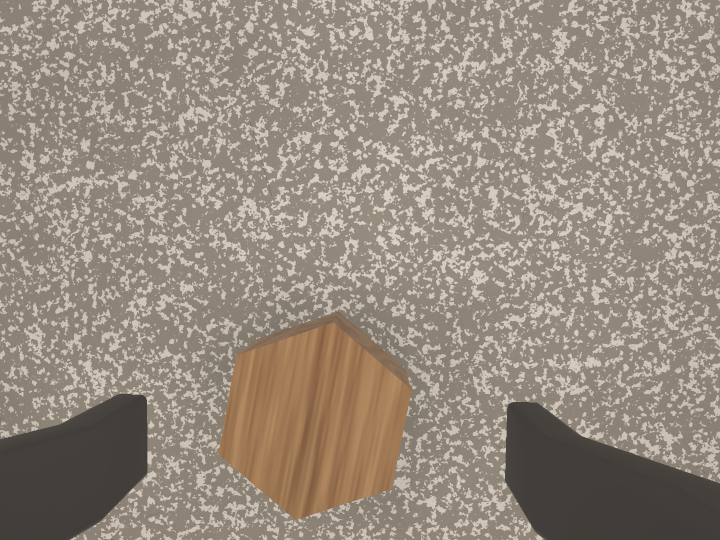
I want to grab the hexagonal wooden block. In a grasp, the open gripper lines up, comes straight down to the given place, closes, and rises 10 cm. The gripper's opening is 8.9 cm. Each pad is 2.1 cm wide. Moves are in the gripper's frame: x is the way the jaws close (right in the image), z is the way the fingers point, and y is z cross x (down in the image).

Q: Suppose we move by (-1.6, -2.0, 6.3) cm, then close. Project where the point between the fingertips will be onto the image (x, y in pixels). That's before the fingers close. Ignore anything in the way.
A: (297, 320)

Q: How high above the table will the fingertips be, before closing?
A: 0.8 cm

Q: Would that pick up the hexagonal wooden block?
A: No

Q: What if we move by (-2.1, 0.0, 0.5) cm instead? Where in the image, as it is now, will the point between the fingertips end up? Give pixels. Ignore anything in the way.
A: (247, 429)

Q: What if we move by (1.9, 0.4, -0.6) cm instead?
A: (404, 469)

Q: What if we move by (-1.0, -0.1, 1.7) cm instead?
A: (294, 410)
